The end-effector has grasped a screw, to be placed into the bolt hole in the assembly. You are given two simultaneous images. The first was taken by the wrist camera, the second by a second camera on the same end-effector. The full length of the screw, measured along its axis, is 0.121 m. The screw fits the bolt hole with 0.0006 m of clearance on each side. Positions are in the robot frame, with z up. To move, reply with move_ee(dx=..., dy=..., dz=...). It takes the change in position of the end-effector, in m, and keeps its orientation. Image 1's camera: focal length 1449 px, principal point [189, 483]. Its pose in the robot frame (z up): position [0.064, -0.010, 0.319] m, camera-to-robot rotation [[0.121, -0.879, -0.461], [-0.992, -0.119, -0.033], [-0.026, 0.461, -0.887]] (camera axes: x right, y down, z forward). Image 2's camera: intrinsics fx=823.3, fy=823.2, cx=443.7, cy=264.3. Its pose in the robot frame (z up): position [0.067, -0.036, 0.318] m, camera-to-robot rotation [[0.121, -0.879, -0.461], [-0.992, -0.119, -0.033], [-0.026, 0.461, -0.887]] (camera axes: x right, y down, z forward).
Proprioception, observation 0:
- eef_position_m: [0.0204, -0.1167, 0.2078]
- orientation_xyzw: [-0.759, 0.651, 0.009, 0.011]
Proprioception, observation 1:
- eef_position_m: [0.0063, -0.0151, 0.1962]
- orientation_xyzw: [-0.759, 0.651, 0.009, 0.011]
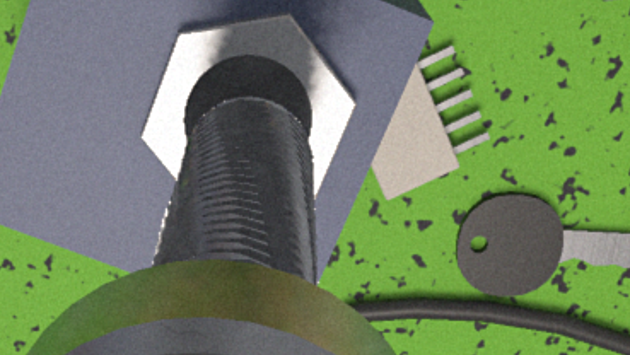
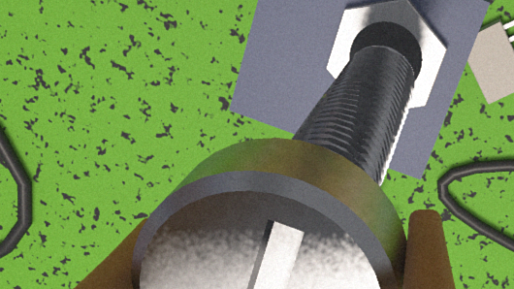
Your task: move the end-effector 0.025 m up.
move_ee(dx=0.0000, dy=0.0000, dz=0.0250)

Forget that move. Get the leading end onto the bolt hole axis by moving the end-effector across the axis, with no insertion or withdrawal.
move_ee(dx=0.0014, dy=0.0001, dz=0.0000)
